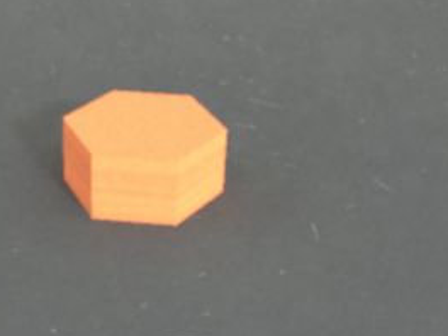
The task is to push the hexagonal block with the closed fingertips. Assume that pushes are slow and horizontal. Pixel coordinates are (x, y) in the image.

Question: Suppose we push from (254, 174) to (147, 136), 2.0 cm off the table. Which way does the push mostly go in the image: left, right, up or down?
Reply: left

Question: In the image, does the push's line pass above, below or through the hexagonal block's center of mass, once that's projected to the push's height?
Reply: Through it

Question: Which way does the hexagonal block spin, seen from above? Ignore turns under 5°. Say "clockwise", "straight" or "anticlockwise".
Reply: straight
